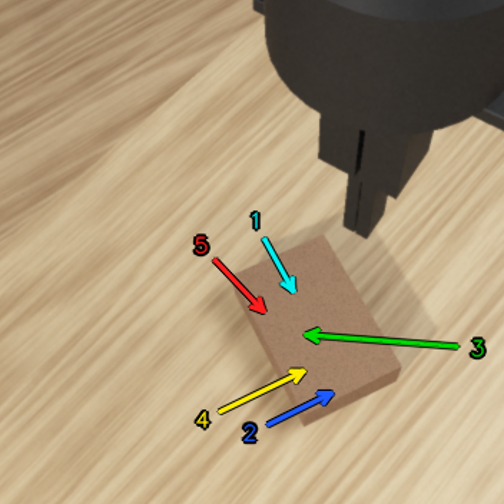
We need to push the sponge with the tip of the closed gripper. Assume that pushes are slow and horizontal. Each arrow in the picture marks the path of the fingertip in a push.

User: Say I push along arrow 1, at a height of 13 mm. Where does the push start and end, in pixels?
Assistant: From (264, 239) to (293, 290)

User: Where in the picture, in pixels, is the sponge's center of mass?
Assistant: (314, 328)

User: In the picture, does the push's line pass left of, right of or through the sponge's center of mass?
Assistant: Through it

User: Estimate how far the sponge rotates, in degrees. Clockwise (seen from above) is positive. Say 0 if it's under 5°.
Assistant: 0
